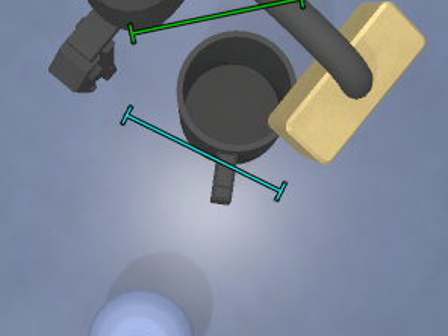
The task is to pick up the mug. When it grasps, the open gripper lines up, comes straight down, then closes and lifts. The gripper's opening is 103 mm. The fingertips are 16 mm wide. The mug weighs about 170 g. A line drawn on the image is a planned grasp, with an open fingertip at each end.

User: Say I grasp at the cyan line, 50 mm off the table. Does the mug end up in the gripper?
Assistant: Yes.
